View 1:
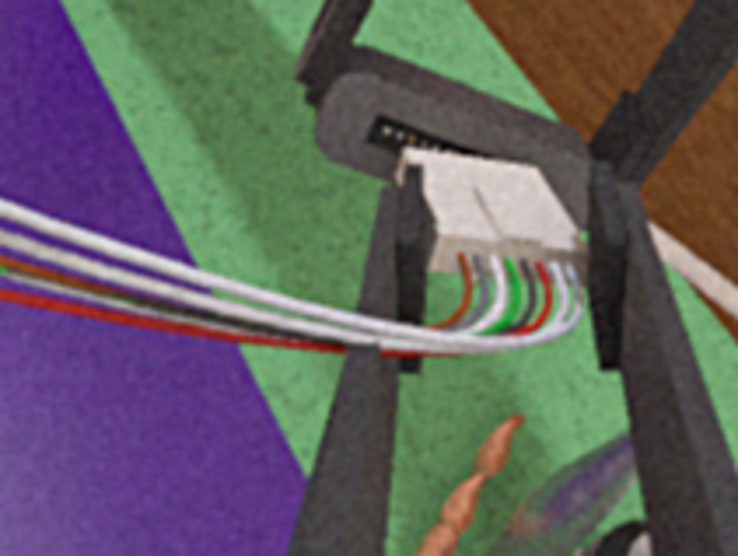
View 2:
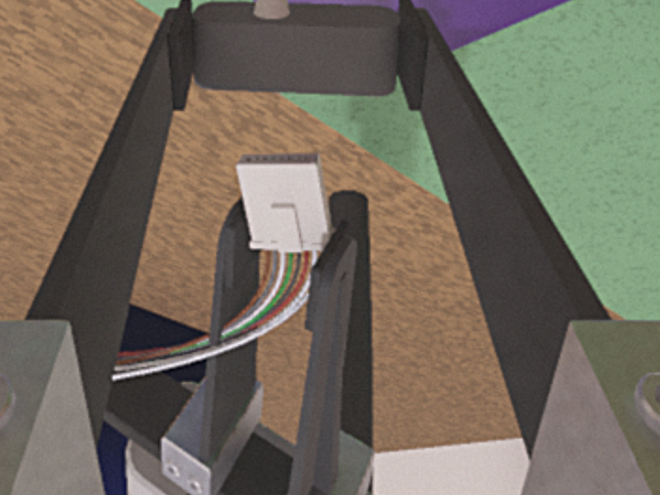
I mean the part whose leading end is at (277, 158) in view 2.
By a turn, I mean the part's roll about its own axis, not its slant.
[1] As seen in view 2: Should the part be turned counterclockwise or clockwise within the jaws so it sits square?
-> Clockwise

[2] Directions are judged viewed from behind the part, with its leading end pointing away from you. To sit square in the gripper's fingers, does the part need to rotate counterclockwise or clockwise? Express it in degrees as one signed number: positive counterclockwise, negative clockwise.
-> 17

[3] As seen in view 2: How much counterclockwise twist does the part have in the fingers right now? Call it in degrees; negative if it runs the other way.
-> 17

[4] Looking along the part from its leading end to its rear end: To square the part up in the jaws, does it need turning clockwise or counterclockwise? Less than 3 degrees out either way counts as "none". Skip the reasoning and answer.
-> Clockwise
